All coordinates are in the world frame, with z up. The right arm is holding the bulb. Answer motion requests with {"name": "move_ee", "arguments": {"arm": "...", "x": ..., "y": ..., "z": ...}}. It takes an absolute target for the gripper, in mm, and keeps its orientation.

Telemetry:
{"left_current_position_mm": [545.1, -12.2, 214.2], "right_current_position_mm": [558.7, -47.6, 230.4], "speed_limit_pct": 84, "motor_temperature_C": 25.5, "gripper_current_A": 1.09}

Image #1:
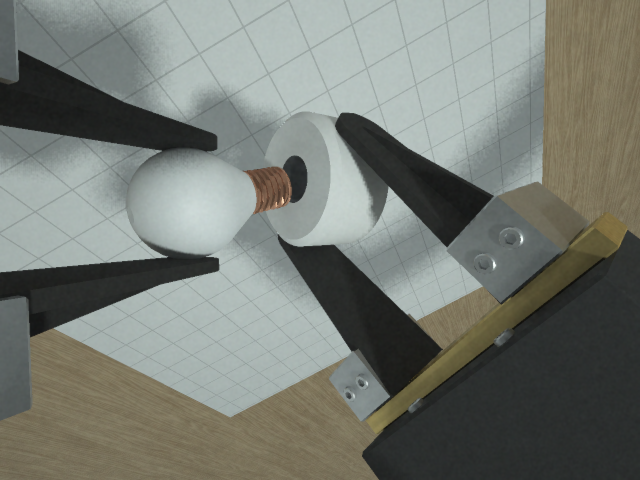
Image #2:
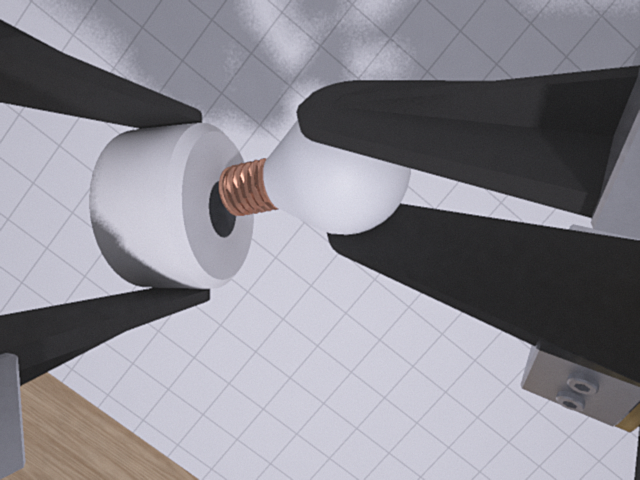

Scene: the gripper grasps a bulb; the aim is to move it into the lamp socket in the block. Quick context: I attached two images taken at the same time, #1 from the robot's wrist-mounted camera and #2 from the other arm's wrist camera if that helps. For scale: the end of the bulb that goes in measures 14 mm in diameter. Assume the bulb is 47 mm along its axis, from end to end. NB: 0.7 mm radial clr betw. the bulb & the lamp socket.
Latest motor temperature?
25.5 C
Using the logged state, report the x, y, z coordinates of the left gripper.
[545.1, -12.2, 214.2]
